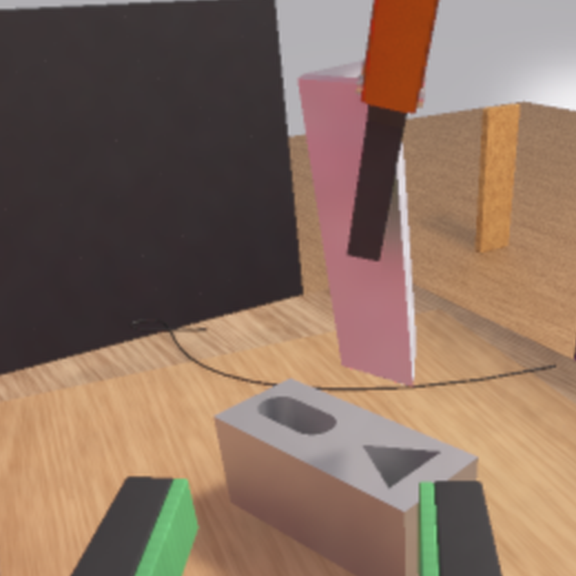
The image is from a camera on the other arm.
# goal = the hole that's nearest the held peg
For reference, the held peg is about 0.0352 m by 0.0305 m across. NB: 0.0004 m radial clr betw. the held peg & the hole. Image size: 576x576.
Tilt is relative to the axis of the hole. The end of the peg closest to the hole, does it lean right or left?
It leans right.
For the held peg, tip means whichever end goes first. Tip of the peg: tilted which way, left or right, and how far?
4° to the right
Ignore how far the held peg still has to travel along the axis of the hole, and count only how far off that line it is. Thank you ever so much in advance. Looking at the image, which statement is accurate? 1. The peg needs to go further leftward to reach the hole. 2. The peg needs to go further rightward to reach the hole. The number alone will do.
2
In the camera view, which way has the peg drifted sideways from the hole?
To the left
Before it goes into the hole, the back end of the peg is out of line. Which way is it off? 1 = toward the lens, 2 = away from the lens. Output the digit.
1
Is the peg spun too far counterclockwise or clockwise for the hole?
Counterclockwise
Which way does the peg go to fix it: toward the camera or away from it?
Toward the camera, 10 mm.
